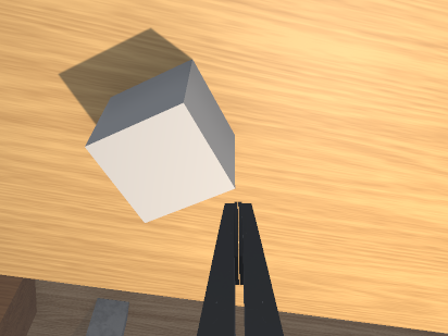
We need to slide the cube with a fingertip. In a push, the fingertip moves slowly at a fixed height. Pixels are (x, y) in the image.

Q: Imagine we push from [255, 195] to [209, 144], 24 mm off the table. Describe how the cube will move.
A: It slides, and turns counterclockwise by about 15° (seen from above).
